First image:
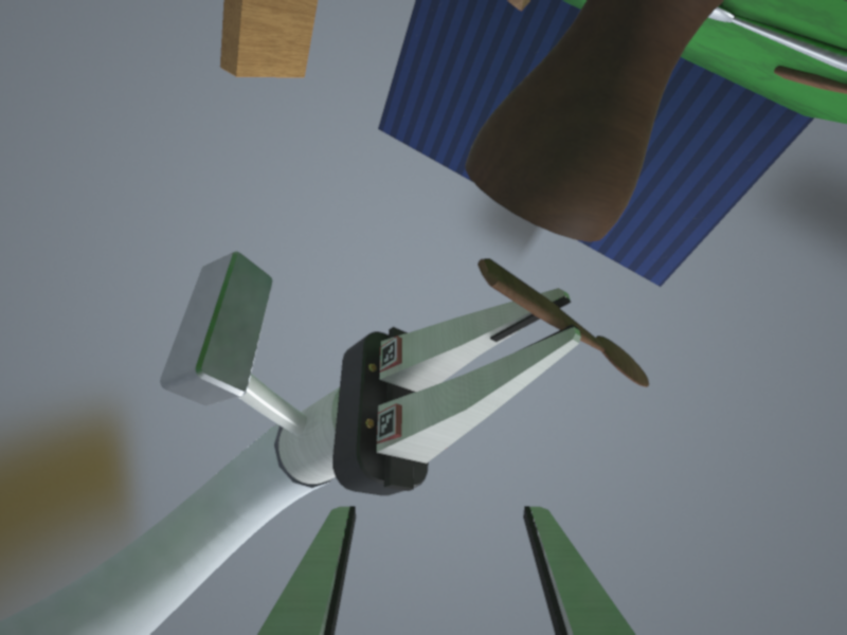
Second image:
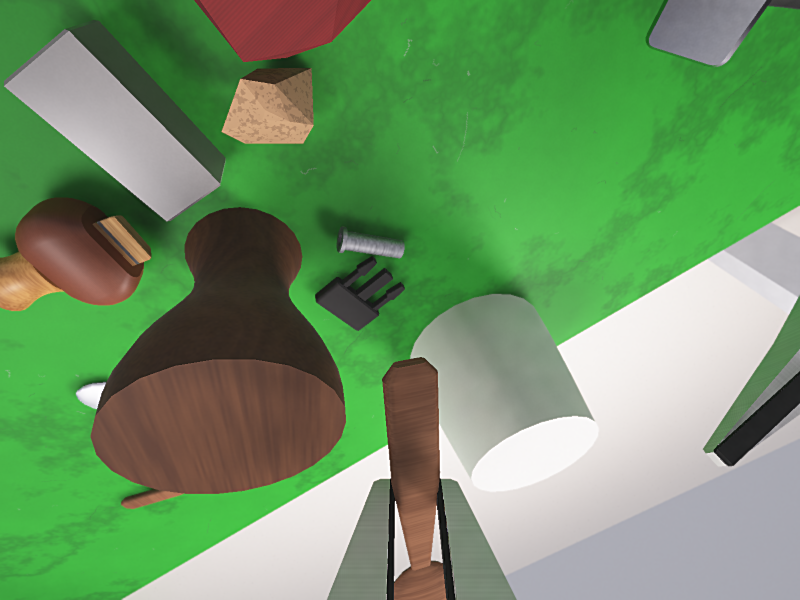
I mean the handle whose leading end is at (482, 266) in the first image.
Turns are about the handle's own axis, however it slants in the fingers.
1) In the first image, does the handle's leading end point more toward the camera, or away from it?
Toward

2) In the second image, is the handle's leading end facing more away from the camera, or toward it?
Toward

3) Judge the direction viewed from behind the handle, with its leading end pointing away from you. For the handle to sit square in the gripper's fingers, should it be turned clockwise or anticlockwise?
Anticlockwise
